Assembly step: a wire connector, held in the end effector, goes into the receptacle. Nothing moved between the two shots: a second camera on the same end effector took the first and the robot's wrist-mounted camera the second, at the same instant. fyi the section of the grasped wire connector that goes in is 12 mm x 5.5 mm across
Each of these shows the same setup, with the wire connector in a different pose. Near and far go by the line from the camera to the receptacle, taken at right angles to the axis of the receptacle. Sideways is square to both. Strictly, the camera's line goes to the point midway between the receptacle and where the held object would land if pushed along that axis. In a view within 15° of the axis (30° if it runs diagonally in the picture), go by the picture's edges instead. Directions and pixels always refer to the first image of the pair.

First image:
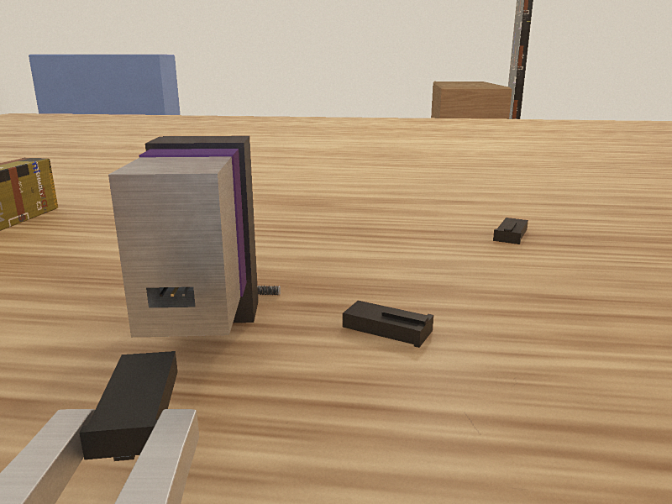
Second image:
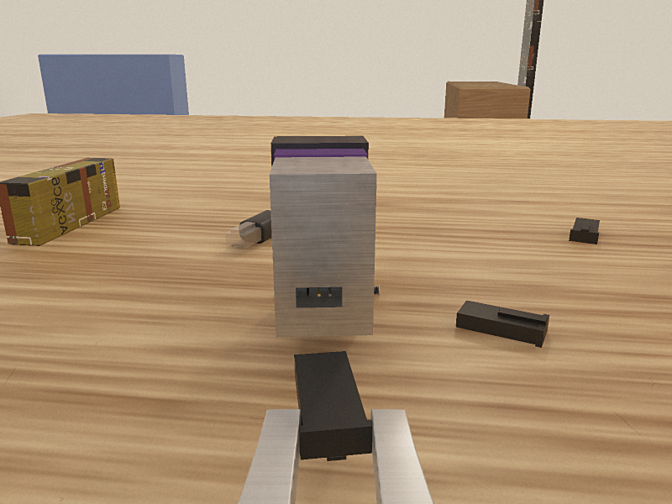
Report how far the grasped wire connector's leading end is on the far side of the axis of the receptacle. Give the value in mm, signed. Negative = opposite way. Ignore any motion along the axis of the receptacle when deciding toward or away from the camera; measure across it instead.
6.0
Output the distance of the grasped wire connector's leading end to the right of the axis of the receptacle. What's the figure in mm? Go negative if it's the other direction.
3.3
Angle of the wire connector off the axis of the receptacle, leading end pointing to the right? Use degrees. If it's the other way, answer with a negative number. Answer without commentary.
-4
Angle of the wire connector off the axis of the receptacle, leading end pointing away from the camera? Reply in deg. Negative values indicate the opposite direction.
3
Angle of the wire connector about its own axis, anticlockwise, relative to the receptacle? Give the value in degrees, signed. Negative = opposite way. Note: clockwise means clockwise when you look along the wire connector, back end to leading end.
0
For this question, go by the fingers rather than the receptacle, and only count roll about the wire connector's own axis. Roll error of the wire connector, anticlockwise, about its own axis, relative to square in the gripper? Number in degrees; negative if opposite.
0
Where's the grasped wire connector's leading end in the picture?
(150, 362)
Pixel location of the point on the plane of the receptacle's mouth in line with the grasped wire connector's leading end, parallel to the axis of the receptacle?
(172, 320)
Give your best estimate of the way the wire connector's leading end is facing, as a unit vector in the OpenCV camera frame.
[-0.14, -0.32, 0.94]
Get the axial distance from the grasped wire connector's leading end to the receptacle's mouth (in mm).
21.7 mm

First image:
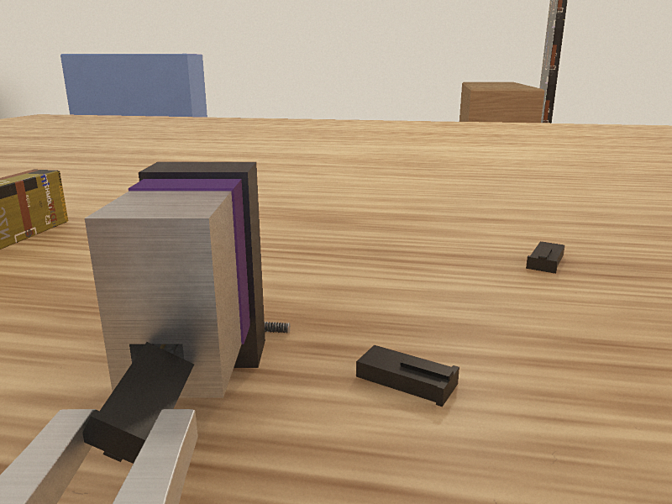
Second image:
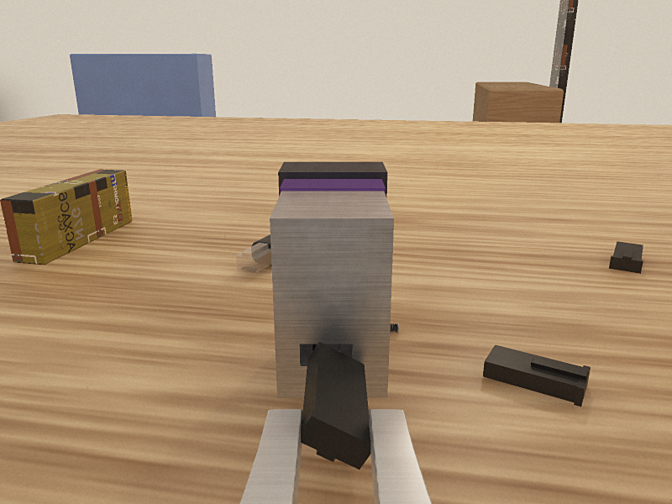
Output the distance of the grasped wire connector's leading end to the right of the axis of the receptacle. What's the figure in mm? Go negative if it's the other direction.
2.5
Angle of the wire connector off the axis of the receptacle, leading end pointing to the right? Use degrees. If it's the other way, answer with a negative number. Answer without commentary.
0
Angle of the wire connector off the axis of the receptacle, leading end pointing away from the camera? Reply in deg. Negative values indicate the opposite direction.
0
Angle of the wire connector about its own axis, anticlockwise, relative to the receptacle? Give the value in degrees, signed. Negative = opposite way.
-30
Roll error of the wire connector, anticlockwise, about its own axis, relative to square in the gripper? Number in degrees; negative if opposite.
-30
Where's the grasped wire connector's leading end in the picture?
(166, 361)
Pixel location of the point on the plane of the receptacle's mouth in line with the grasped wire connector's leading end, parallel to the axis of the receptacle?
(167, 359)
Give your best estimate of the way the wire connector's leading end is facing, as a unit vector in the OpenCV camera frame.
[0.00, -0.33, 0.94]
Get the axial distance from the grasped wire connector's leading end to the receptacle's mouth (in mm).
0.8 mm

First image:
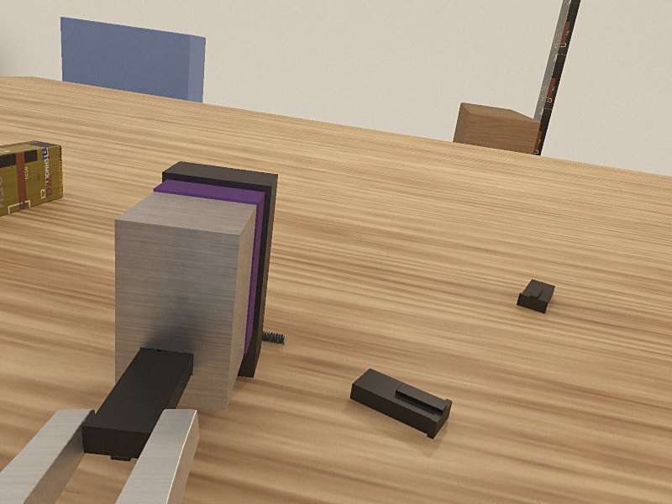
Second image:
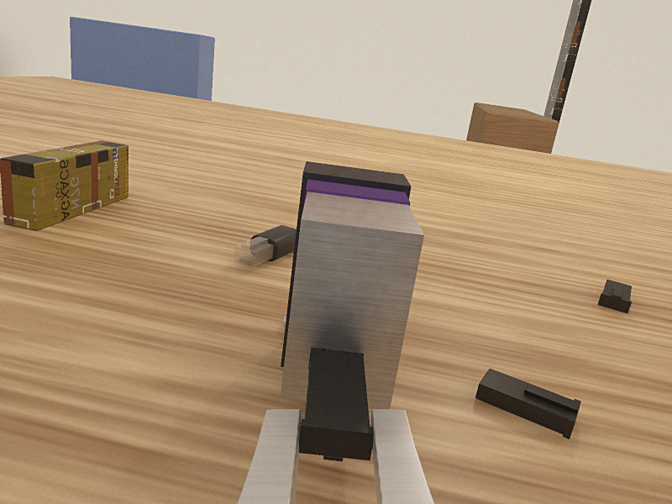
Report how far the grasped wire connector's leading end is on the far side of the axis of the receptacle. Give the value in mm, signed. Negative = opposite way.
-0.1
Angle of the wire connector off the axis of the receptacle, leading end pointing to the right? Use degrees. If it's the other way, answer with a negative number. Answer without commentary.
0
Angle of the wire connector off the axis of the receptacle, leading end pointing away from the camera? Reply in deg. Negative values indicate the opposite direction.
0
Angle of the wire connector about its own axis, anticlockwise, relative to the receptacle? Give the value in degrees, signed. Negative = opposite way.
0
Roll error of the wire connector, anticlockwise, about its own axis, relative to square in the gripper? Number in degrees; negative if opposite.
-8
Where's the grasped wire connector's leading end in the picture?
(166, 361)
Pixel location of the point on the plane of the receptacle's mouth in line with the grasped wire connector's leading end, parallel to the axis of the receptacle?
(166, 361)
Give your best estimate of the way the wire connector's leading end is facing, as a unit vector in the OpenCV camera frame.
[0.00, -0.33, 0.94]
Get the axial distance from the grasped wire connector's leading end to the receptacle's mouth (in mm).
0.2 mm
